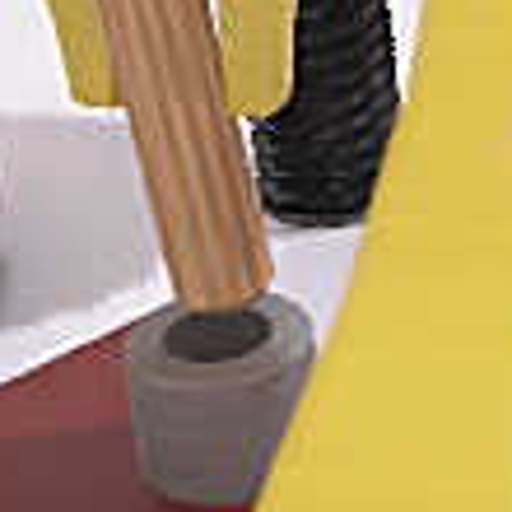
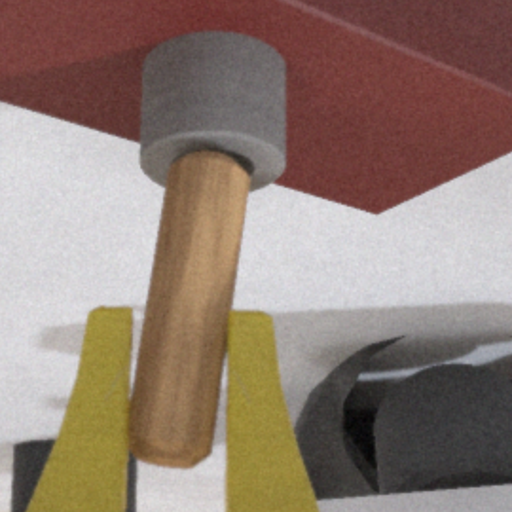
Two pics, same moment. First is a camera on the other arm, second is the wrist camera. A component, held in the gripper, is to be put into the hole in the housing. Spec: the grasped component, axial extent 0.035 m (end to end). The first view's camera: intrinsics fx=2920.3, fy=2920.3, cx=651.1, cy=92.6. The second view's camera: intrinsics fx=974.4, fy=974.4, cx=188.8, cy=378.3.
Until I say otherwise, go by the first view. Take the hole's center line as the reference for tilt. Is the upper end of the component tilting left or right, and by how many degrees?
Left, 6 degrees

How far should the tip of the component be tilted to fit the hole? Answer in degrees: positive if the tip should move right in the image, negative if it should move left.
-6°

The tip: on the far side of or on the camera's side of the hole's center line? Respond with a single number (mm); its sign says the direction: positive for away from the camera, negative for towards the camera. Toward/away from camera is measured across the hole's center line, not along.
+4

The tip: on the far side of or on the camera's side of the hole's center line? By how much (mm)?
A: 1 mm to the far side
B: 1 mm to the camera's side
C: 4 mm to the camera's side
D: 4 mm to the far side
D

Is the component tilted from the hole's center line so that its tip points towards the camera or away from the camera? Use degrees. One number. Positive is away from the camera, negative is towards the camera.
-4

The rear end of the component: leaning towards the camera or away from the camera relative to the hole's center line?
Away
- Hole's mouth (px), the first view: (217, 334)
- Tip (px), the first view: (228, 299)
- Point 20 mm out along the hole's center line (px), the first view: (191, 140)
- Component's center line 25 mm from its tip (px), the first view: (166, 54)
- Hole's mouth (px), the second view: (212, 168)
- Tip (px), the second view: (210, 164)
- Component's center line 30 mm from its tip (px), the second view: (172, 415)
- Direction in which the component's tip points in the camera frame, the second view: [0.14, -0.96, 0.24]
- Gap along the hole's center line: 1 mm
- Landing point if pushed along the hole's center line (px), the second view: (211, 153)
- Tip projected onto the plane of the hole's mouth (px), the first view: (230, 312)

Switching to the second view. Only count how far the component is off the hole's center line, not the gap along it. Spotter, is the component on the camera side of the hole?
Yes

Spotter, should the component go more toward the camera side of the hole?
No
